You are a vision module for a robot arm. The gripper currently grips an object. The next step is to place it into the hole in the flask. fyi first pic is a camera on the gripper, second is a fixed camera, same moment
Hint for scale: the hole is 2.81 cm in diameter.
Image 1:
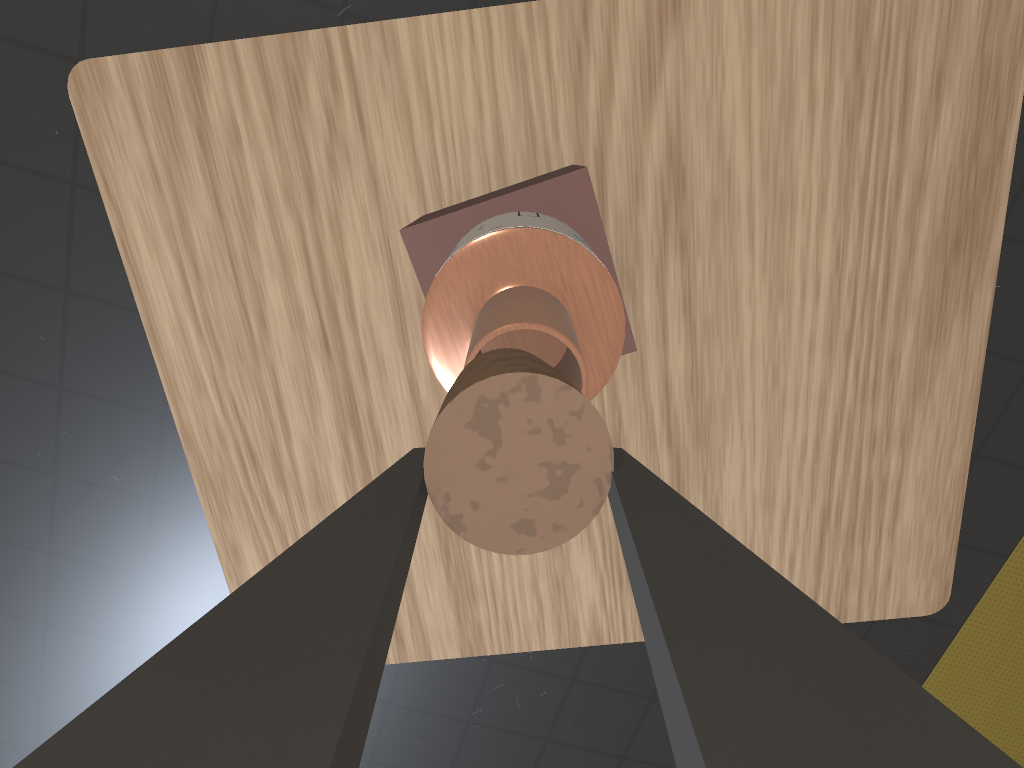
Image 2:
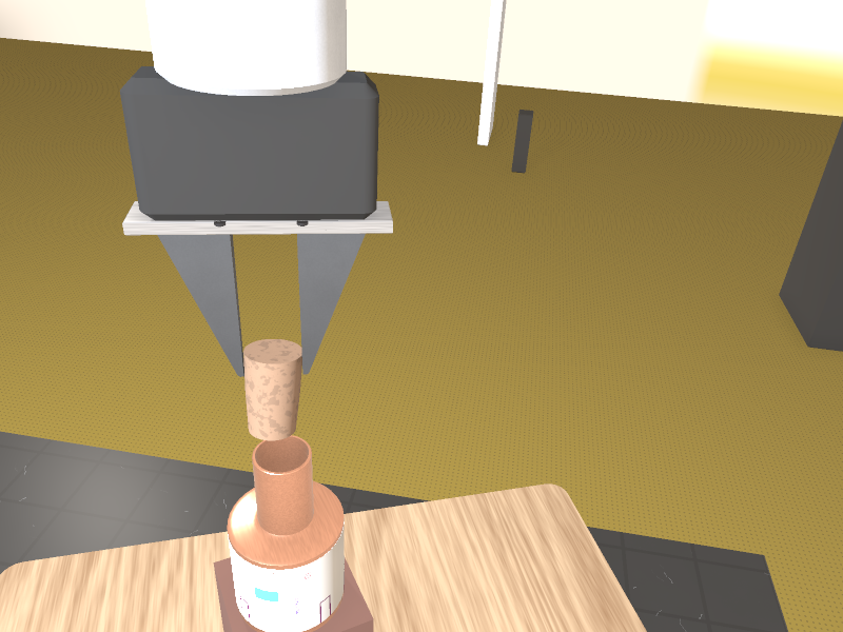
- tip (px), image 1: (506, 402)
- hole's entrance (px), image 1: (525, 384)
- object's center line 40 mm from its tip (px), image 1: (518, 457)
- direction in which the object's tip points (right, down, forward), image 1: [-0.06, -0.19, 0.98]
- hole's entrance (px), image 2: (282, 453)
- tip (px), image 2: (272, 428)
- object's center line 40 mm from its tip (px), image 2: (273, 358)
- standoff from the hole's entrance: 16 mm
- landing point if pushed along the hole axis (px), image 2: (274, 451)
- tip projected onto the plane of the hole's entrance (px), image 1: (507, 377)

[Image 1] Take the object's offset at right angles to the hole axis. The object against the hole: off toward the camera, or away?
toward the camera

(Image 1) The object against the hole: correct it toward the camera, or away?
away

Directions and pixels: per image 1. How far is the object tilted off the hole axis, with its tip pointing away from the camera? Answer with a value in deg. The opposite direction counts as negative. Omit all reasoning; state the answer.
9

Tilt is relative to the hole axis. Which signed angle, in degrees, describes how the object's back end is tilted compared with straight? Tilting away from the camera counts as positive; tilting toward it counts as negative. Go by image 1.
-9°

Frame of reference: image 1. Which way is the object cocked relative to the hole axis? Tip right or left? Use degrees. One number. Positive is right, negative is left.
-3

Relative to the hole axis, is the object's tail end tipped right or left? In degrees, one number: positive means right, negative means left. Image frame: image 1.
3
